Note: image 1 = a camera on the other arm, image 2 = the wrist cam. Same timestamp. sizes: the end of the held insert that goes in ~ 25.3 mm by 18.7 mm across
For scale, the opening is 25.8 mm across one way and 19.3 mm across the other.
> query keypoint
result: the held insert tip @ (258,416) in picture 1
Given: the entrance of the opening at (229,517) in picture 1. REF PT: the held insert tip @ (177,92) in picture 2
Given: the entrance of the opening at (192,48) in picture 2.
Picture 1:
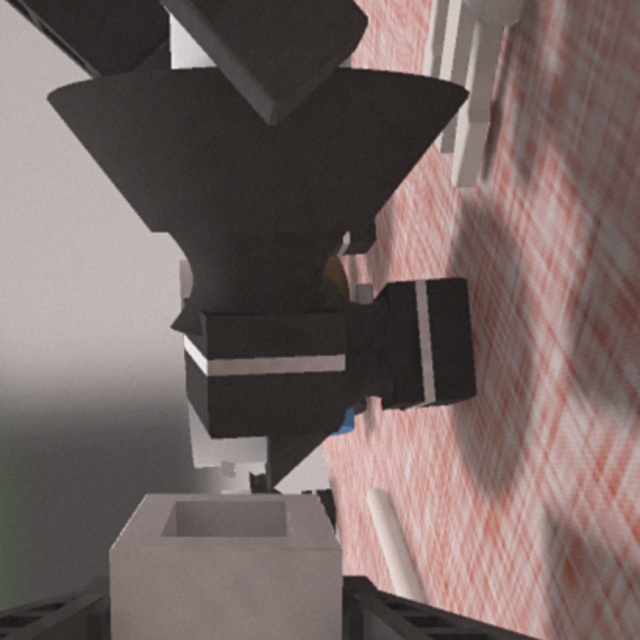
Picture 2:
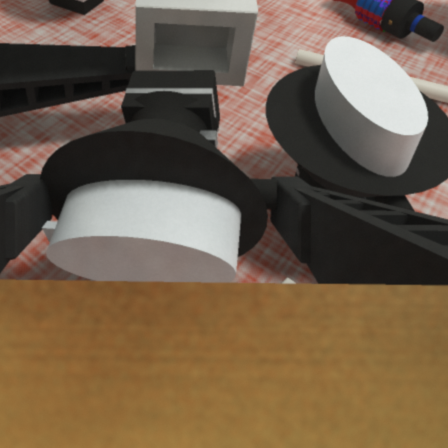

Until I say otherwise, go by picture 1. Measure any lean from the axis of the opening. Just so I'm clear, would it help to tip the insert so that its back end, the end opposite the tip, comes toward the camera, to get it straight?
No
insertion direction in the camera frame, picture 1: [0.00, 0.99, 0.12]
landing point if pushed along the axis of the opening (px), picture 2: (178,58)
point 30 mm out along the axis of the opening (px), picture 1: (228,325)
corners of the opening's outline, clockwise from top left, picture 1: (176,500), (286,500), (294,536), (159,536)
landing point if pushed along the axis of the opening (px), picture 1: (257,523)
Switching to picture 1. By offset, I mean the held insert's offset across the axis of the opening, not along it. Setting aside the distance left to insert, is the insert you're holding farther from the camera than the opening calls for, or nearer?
Nearer
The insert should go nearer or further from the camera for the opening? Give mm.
Further, 4.4 mm.
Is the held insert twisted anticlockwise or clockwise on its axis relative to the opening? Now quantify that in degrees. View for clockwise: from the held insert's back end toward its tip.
11° anticlockwise
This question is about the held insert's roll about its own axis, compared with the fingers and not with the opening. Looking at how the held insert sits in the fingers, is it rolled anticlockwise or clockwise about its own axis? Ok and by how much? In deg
8° anticlockwise
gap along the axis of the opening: 16.5 mm
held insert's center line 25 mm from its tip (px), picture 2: (163,152)
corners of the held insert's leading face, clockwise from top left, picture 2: (135,70), (213,70), (218,113), (145,112)
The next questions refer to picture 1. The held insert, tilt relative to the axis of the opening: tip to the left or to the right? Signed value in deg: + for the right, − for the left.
0
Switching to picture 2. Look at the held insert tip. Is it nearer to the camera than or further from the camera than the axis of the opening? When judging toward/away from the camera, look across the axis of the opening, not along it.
further
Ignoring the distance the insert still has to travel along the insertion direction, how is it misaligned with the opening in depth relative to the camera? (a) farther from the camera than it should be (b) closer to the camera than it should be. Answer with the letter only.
a
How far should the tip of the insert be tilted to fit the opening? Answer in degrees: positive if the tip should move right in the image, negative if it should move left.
-8°
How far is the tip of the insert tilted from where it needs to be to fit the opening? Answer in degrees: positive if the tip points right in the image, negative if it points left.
+8°
